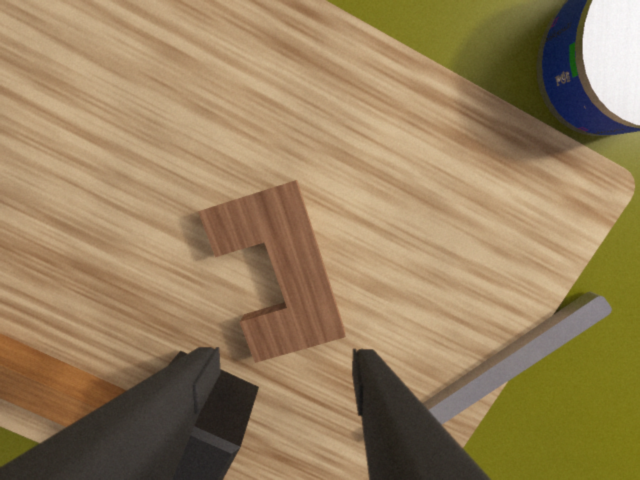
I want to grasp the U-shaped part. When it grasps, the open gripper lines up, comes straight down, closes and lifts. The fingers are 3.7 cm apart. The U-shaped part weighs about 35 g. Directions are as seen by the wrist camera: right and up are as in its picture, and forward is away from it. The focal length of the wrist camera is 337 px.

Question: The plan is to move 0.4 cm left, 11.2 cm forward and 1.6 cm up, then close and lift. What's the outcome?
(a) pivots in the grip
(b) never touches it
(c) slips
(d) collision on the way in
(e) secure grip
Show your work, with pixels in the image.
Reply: Open fingertips: (268, 268) and (328, 269)
Their height above the table: 0.9 cm
Way in: clear.
The fingers overlap it by 0.3 cm from their tips.
Width at the pads: 3.2 cm
Once gripped, the pads press on it about 15° from head-on.
Weight: about 35 g
Center of mass: (281, 271), 1.2 cm horizontally from the middle of where it's gripped
The pads can hold that.
Answer: e

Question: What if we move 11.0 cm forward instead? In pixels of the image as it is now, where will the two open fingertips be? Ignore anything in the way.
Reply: (273, 295) and (334, 296)

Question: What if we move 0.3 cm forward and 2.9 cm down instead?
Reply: (223, 456) and (351, 458)
